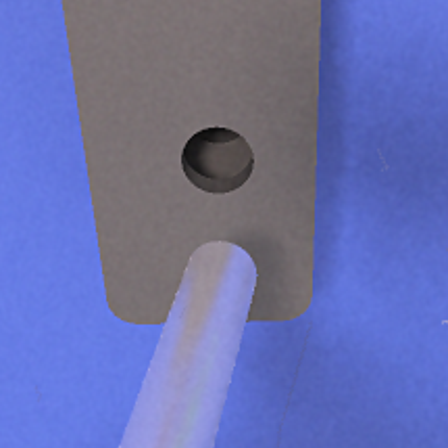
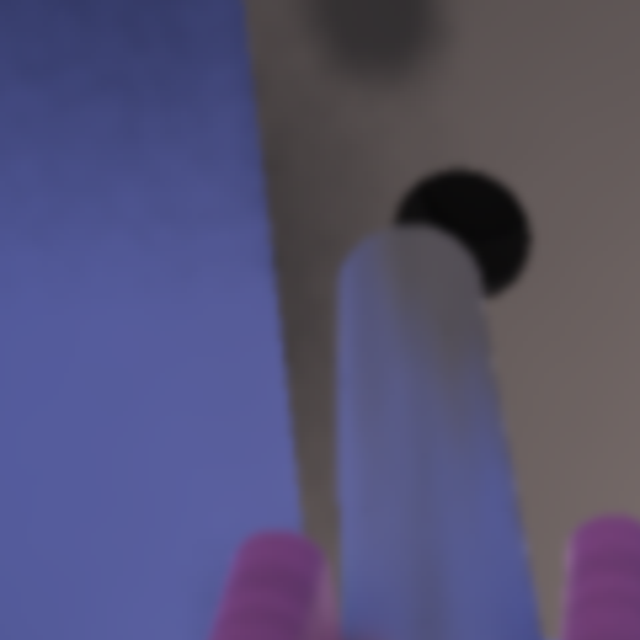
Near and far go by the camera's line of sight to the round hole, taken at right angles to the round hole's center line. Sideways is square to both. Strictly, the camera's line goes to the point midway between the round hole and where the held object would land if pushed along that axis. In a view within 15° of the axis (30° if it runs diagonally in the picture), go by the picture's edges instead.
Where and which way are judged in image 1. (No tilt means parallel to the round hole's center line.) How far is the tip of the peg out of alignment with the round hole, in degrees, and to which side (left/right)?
9 degrees, right

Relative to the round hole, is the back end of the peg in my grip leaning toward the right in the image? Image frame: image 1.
No

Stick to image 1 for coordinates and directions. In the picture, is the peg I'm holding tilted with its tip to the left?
No

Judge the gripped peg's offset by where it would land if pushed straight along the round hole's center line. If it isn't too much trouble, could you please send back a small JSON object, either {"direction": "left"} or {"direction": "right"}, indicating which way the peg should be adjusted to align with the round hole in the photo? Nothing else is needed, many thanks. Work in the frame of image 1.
{"direction": "left"}

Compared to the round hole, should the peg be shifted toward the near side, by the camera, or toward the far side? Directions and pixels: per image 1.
Toward the near side, 4.2 mm.

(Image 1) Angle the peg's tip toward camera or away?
toward

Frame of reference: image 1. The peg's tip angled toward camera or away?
away

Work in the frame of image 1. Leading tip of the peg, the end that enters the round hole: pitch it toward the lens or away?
Toward the lens
